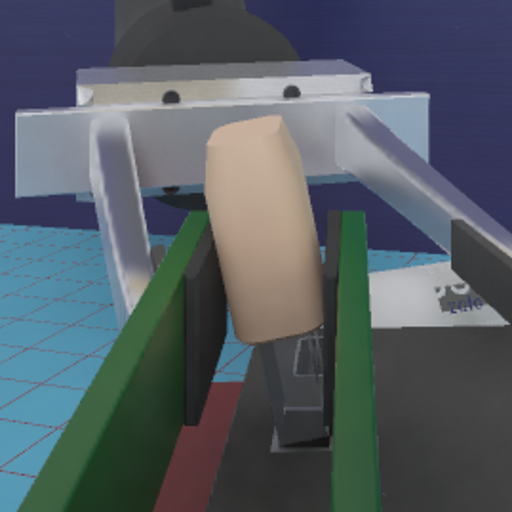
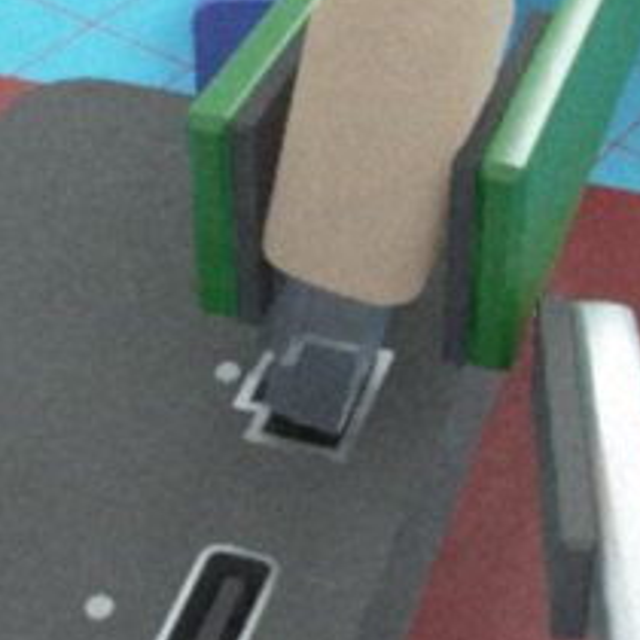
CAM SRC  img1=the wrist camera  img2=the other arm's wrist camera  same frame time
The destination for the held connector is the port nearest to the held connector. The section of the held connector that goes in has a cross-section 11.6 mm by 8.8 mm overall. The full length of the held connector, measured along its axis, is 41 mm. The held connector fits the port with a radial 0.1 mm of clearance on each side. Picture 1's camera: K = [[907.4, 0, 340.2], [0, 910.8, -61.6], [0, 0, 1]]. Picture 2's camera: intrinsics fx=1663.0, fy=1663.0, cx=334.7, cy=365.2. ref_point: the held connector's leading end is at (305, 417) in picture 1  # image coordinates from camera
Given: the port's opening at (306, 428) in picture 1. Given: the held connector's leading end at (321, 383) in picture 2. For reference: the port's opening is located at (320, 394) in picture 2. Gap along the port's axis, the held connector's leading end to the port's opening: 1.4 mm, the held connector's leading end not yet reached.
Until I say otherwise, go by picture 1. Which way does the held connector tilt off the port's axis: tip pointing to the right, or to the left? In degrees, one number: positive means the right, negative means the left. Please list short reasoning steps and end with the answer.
Tip at (305, 417)
30 mm back along its center line: (262, 210)
If it were straight, that would be at (301, 199)
The difference has a component of 39.3 px to the left
At about 7.11 px/mm, that's 39.3 / 7.11 = 5.5 mm
Its upper end leans asin(5.5 / 30) = 11° that way, so its tip points to the right
Final answer: 11
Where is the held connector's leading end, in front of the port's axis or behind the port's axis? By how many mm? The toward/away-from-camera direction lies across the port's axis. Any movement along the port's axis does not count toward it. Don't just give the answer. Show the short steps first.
Picture 1: tip at (305, 417), port at (306, 428)
Picture 2: tip at (321, 383), port at (320, 394)
Let g be the gap along the axis, d the offset away from picture 1's camera, and s the offset to the right in picture 1
s ≈ -0.1 mm
In picture 1 it looks 1.3 mm out along the axis: 0.92 g + 0.4 d = 1.3
In picture 2 it looks 0.9 mm out along the axis: 0.72 g - 0.67 d + 0.2 s = 0.9
Solving: g = 1.4 mm, d = 0.1 mm
Final answer: behind, 0.1 mm
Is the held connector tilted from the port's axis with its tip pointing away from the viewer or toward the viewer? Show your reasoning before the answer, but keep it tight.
If it were straight, the held connector would be seen about 67° from end-on
It's seen about 61° from end-on
Its upper end leans 67 - 61 = 6° toward the viewer, so its tip points away from the viewer
Final answer: away
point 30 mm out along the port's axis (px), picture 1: (302, 208)
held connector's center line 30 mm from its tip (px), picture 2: (398, 77)
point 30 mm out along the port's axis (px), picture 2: (313, 99)
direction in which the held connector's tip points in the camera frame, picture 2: [-0.20, 0.75, 0.63]
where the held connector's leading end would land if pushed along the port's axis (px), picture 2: (321, 395)
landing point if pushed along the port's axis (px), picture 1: (305, 428)
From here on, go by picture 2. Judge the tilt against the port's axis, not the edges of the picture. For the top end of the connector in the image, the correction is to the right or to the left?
left
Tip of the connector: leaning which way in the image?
Left
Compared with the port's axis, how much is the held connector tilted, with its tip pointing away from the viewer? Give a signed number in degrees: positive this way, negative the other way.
-3
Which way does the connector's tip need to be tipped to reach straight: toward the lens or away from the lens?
Away from the lens, by 3°.
